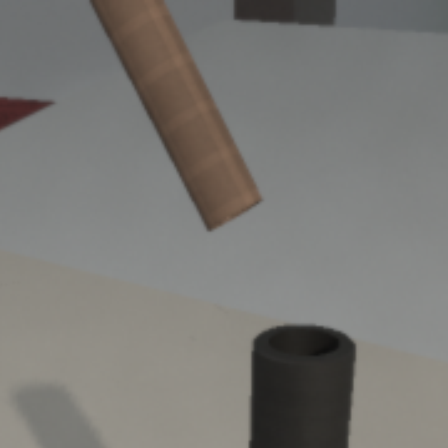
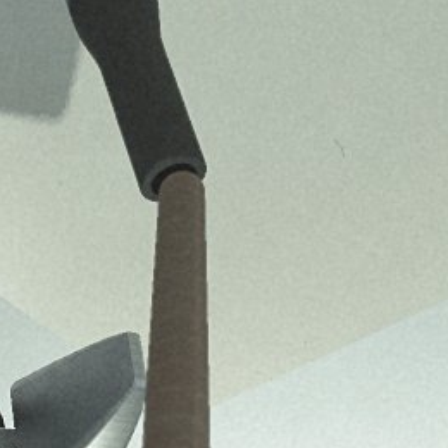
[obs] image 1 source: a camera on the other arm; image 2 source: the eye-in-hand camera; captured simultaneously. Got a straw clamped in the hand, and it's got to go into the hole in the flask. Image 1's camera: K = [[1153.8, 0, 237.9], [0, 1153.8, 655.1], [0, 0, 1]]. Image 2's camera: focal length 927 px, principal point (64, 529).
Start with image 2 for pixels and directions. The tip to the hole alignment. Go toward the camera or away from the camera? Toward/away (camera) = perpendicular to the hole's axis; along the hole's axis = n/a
Away
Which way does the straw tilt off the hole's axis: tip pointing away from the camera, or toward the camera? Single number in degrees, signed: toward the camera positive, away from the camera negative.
-34
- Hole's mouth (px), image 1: (304, 342)
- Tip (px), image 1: (235, 215)
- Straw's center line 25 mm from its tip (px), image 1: (141, 30)
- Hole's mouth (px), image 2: (173, 180)
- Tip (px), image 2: (182, 194)
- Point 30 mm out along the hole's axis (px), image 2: (218, 308)
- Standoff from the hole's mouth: 13.2 mm
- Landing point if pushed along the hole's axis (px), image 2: (161, 135)
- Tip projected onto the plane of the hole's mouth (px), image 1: (233, 313)
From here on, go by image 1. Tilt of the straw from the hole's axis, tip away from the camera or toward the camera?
Toward
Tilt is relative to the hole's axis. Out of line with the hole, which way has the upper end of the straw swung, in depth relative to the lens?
Away from the lens
